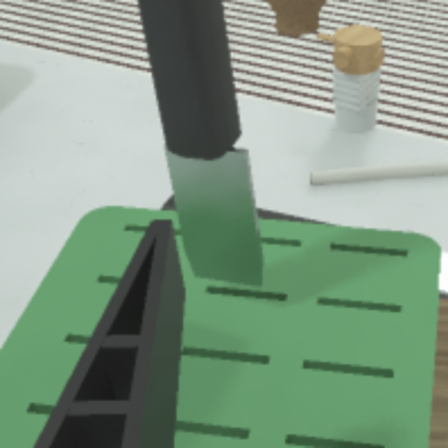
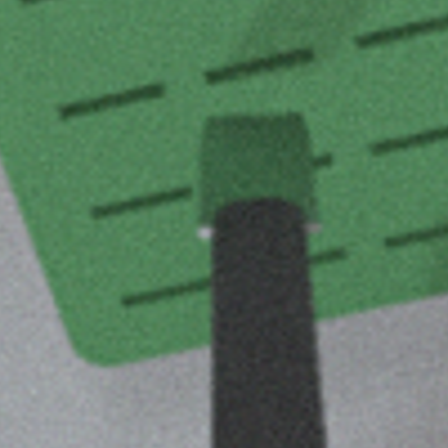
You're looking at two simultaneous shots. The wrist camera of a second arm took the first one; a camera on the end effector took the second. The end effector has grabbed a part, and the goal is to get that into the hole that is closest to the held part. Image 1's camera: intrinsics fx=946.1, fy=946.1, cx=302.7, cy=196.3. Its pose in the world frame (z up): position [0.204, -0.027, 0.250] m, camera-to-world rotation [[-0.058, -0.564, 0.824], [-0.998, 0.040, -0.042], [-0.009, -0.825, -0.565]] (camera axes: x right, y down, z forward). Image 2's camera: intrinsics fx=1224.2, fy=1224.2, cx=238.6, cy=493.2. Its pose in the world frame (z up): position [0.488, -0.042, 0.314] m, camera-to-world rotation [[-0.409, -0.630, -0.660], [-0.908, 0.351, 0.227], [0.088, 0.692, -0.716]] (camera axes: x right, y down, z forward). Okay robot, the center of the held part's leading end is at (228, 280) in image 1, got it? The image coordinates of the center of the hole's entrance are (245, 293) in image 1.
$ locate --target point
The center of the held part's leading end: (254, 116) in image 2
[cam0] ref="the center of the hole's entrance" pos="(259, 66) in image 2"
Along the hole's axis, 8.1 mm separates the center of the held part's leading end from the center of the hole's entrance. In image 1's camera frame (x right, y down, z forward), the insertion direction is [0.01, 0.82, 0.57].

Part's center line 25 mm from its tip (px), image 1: (213, 194)
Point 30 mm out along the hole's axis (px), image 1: (240, 194)
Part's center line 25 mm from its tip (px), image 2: (257, 188)
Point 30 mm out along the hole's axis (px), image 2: (277, 145)
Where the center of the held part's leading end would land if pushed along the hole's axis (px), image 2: (250, 96)
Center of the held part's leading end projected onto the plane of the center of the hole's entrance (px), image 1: (229, 306)

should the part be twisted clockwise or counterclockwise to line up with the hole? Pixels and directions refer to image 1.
counterclockwise

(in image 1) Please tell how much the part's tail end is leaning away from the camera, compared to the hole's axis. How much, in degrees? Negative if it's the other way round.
+1.0

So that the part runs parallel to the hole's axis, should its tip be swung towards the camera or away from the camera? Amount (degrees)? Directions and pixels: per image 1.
1.0 degrees away

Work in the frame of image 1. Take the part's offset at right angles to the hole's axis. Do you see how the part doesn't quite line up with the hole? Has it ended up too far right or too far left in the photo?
It's ended up too far left.

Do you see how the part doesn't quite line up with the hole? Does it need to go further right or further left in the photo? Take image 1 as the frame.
It needs to go further right.

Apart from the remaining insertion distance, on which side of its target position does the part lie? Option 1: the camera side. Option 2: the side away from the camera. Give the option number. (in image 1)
1

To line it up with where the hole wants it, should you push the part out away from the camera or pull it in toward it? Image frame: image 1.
Push out
